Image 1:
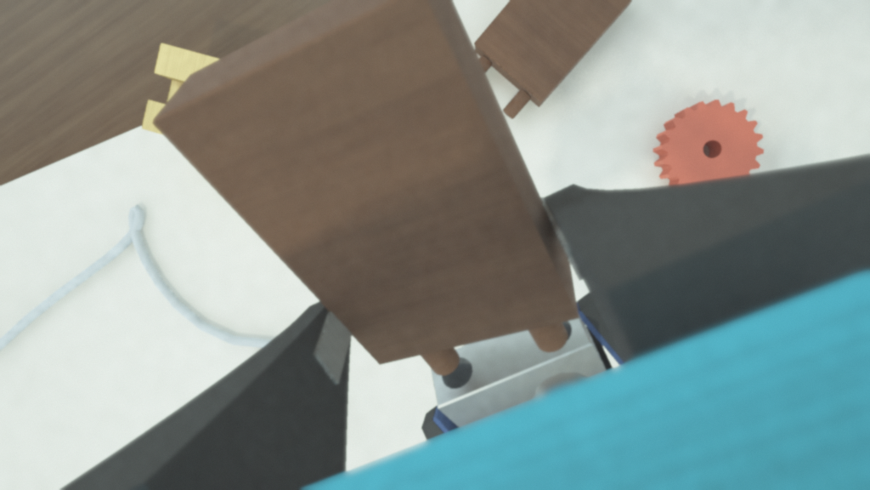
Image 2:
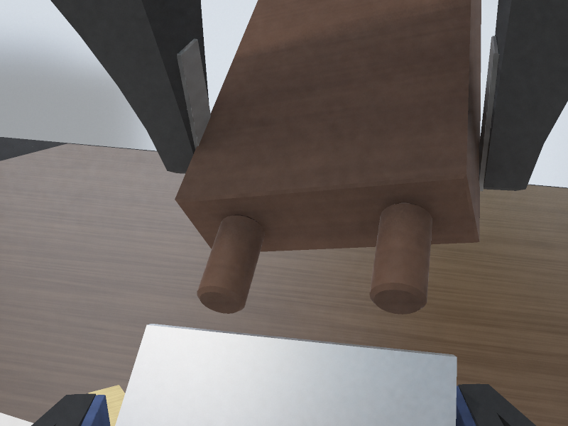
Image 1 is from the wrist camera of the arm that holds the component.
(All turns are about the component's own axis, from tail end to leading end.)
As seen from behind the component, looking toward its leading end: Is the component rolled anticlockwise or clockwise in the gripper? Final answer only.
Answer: Clockwise
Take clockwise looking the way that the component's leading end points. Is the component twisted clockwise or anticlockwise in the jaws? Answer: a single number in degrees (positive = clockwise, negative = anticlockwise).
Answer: 11.8
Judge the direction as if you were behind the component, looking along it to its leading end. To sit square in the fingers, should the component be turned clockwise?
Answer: No
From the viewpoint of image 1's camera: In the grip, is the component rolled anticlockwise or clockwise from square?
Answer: Clockwise
